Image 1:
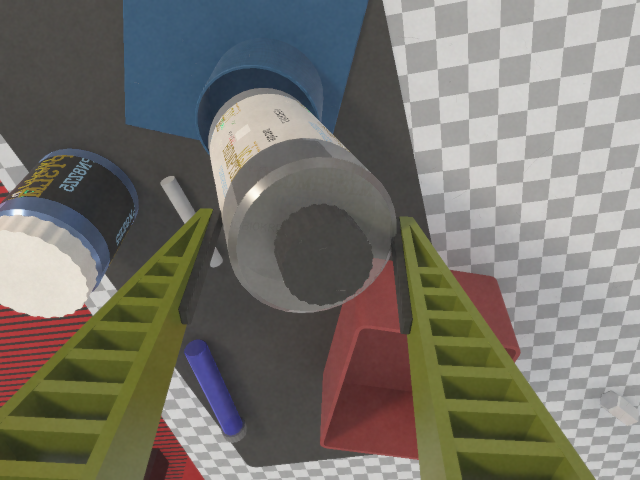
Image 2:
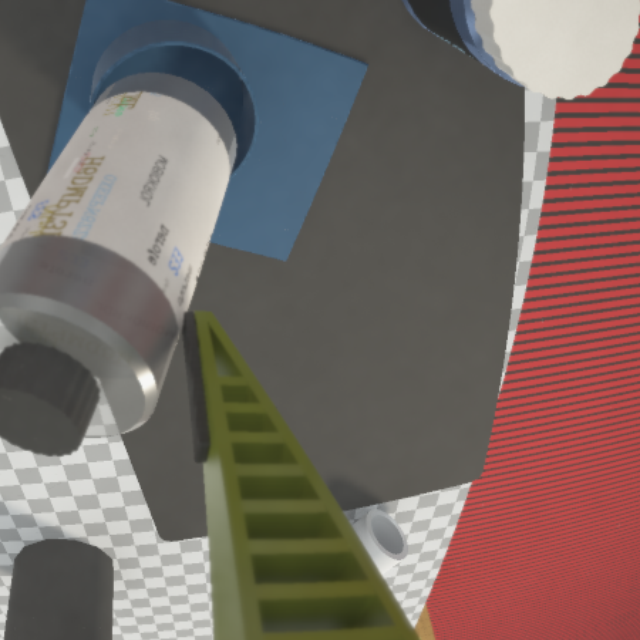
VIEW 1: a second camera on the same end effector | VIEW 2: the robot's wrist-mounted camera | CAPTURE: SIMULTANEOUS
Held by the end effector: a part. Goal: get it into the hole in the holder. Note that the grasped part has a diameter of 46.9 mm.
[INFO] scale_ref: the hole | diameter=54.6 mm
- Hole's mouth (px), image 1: (257, 127)
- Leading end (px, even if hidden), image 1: (263, 142)
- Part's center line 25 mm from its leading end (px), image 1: (272, 160)
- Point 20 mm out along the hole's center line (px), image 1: (251, 149)
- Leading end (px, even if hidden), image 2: (163, 136)
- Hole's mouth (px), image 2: (173, 124)
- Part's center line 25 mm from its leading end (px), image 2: (142, 181)
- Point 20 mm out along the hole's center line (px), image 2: (178, 146)
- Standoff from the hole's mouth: 13 mm
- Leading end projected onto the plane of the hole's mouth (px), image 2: (161, 122)
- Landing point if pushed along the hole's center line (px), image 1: (266, 128)
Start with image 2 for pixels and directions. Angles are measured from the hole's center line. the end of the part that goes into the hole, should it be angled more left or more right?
left
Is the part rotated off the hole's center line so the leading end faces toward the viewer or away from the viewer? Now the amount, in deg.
8.0 degrees toward
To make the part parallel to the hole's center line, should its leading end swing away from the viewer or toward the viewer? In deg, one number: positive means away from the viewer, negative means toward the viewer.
8.0
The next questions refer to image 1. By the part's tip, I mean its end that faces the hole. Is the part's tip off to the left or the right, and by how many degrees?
The left, 11.9°
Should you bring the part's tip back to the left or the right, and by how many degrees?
The right, 11.9°
